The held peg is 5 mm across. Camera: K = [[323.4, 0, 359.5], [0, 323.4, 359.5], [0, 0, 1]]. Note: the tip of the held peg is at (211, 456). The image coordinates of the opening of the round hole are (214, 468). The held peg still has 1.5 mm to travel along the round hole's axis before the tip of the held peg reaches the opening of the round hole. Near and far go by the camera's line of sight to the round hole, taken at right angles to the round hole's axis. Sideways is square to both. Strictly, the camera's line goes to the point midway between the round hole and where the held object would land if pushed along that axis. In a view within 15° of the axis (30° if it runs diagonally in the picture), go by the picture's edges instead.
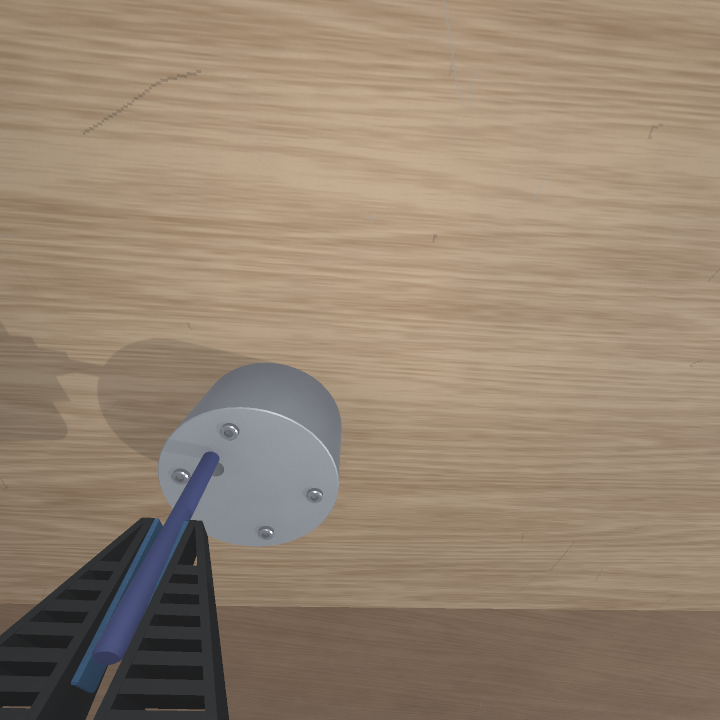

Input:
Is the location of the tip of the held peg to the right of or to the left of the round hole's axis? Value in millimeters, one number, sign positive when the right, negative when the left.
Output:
-2

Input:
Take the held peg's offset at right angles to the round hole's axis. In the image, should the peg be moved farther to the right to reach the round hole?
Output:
Yes

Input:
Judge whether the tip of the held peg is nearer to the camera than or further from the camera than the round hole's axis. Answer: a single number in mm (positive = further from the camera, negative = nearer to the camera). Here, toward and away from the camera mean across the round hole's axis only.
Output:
-5

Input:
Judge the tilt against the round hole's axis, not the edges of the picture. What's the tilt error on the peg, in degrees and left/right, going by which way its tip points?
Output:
2° left

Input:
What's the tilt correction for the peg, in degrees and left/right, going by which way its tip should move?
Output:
2° right

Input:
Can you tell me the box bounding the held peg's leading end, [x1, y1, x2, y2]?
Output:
[205, 451, 218, 462]

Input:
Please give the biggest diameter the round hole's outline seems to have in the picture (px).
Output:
20 px

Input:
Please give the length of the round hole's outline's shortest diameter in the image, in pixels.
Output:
15 px

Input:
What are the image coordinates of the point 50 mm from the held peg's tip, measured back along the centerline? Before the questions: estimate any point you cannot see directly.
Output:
(107, 655)

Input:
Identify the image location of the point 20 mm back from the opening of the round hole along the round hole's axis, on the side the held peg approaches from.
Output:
(184, 521)

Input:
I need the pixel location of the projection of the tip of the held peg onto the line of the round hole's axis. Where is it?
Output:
(212, 472)

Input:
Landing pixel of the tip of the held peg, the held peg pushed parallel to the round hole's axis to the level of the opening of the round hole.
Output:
(213, 453)
